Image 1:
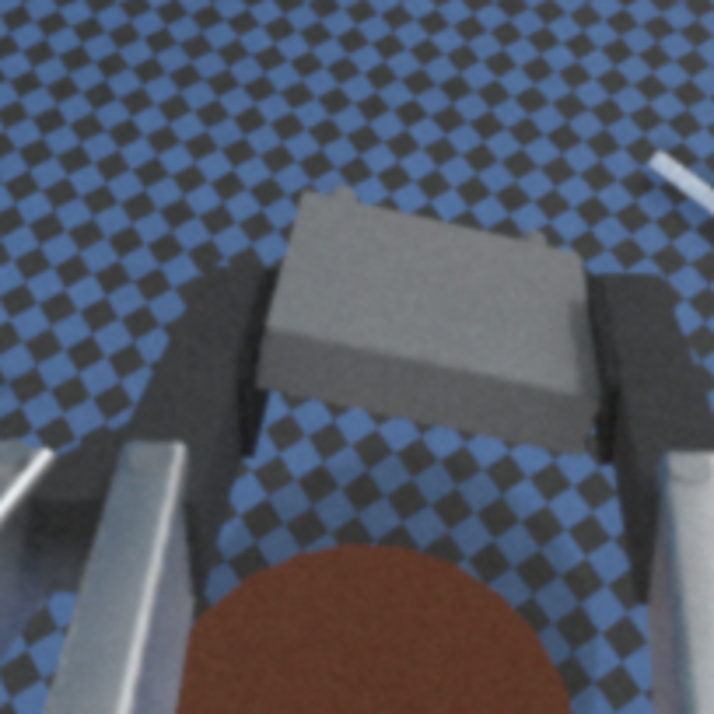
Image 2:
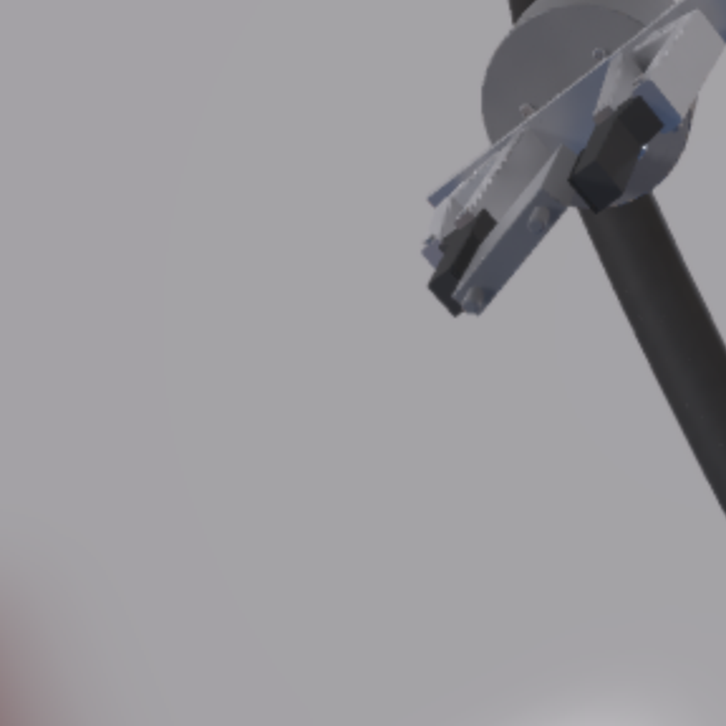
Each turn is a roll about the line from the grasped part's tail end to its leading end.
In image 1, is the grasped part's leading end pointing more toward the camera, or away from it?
Away

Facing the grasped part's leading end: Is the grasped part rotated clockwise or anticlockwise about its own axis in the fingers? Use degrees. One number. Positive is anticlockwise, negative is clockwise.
13

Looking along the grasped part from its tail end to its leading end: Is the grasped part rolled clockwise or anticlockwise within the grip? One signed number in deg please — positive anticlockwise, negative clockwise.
-13
